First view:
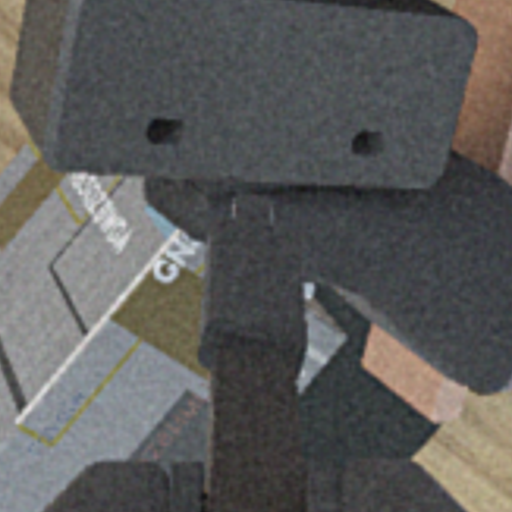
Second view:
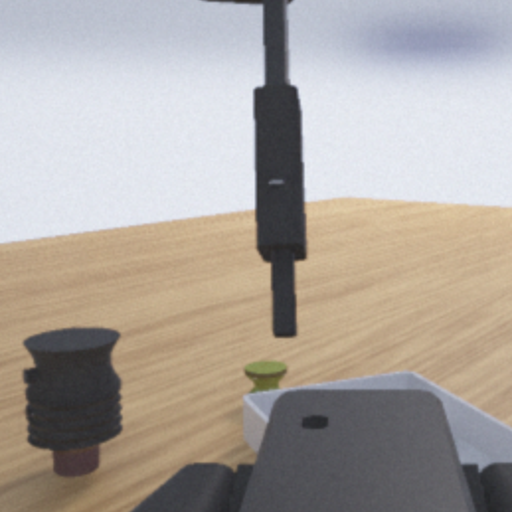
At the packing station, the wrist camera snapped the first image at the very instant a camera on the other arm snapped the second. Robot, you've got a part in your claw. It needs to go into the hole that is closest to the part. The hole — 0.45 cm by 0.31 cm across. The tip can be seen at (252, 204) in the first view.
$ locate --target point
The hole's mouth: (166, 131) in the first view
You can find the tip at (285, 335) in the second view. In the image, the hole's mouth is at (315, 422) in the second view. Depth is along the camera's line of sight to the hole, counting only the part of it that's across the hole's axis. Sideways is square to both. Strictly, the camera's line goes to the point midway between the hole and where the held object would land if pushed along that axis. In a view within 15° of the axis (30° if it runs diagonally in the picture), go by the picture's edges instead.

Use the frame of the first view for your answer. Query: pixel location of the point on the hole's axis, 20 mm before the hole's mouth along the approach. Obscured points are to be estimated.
(232, 211)
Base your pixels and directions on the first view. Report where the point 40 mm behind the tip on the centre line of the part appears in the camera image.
(253, 442)
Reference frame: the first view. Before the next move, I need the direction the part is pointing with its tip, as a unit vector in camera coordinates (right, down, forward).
[-0.01, -0.31, 0.95]
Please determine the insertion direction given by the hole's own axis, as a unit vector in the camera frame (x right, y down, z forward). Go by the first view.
[-0.38, -0.31, 0.87]
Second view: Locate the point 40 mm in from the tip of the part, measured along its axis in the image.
(275, 7)
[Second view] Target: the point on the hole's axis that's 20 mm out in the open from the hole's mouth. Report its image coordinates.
(314, 252)
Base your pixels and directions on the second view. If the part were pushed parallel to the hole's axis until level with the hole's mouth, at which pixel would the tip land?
(285, 442)
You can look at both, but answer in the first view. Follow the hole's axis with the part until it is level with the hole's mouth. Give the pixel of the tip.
(212, 159)
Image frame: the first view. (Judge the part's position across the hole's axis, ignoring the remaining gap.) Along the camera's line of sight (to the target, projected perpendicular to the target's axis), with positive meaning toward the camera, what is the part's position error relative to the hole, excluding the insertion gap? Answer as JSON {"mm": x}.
{"mm": -6}
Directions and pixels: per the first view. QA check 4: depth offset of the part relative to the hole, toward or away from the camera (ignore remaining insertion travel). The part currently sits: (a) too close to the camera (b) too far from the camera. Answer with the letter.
b
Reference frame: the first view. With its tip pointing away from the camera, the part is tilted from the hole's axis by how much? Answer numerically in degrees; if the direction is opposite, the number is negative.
14
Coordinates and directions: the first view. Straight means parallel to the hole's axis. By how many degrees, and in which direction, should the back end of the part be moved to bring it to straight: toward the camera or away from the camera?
14°, away from the camera
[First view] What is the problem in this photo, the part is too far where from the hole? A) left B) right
B
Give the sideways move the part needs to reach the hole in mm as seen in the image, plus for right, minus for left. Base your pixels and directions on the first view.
-2 mm
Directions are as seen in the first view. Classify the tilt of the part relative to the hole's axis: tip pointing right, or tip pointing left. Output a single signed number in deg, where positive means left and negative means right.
-17
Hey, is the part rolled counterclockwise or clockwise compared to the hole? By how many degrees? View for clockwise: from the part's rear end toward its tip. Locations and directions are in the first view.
0°
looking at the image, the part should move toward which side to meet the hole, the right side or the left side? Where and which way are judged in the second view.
the right side
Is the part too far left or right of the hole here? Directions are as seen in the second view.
left
